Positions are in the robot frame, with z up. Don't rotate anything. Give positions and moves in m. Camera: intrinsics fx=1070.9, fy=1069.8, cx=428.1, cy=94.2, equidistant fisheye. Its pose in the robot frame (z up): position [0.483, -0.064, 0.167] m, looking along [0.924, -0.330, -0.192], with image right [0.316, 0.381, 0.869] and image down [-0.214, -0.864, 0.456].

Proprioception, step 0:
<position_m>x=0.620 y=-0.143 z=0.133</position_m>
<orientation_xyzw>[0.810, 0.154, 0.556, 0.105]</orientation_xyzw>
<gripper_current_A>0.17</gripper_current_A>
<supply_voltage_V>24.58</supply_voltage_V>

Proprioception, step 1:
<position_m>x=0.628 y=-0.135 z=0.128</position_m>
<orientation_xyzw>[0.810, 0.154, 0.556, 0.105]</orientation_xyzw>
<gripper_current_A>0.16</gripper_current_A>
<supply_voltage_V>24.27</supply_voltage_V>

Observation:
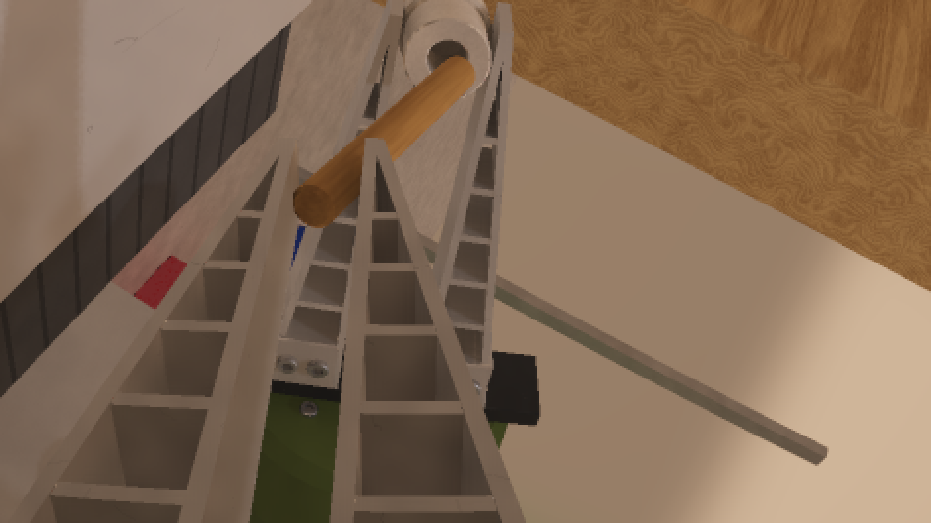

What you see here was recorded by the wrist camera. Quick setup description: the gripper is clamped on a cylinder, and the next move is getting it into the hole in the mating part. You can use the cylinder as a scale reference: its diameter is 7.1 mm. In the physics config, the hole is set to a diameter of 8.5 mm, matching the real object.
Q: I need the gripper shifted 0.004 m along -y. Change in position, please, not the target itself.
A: x=0.000 y=-0.004 z=0.000
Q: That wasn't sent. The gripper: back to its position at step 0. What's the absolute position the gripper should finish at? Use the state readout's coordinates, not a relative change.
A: x=0.620 y=-0.143 z=0.133
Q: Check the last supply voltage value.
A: 24.27 V
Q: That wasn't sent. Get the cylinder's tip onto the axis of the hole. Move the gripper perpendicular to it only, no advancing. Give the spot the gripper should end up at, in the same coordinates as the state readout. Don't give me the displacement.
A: x=0.627 y=-0.137 z=0.127
